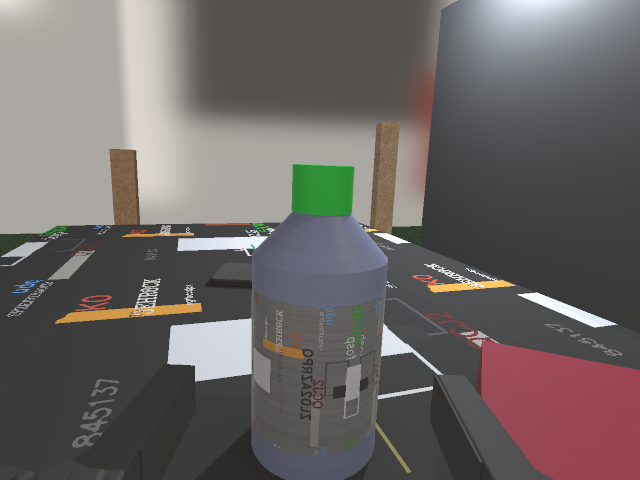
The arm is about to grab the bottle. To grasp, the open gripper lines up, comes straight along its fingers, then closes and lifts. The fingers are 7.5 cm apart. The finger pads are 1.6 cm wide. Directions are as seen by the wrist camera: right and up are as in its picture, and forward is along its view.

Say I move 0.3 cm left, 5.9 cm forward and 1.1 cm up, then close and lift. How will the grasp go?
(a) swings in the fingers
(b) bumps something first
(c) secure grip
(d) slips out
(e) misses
c
